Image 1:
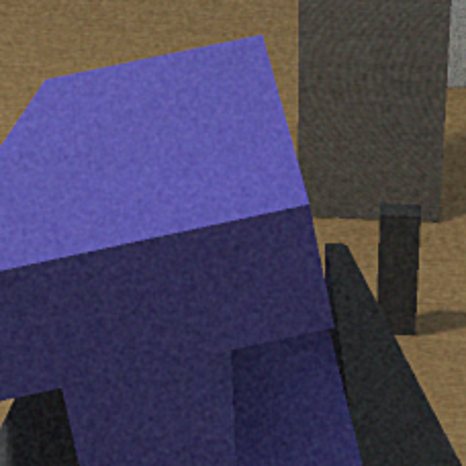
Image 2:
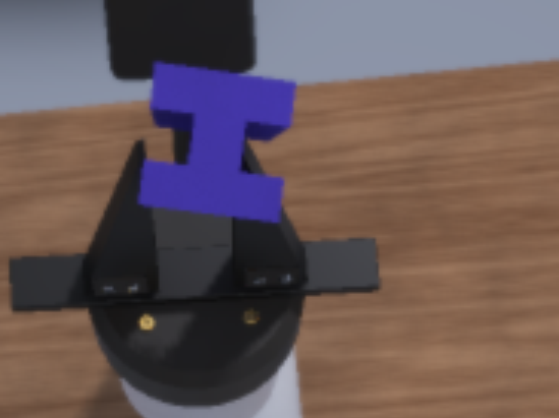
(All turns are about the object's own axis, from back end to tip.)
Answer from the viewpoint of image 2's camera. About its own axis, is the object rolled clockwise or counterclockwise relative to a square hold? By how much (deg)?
clockwise, 10°
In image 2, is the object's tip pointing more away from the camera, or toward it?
toward
